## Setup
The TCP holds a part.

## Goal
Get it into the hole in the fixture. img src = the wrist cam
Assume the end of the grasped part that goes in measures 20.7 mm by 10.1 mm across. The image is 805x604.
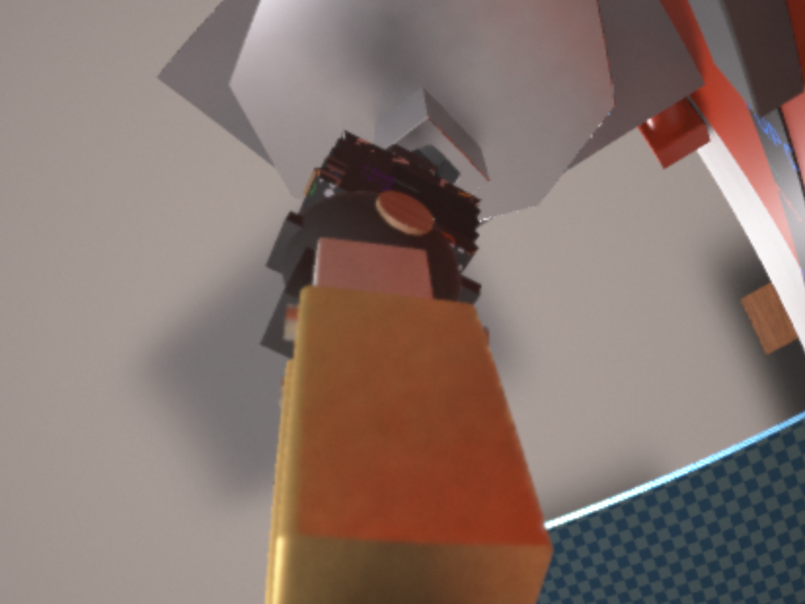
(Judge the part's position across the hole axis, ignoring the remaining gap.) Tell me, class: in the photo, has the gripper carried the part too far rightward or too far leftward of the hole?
It has carried it too far leftward.

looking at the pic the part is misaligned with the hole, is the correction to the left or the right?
to the right

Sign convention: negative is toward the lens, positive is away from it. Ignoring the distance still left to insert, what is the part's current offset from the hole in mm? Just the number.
-8.9

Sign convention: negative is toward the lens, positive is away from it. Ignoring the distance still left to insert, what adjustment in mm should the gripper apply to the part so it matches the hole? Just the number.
8.9

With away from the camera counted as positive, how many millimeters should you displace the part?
8.9 mm

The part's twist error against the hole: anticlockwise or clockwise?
The twist error is anticlockwise.

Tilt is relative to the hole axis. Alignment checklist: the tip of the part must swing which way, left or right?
left

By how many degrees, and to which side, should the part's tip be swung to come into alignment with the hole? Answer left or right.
9 degrees, left

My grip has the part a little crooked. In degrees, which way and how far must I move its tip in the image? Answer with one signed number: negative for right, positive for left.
9°

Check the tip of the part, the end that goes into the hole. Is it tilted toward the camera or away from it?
Away from it
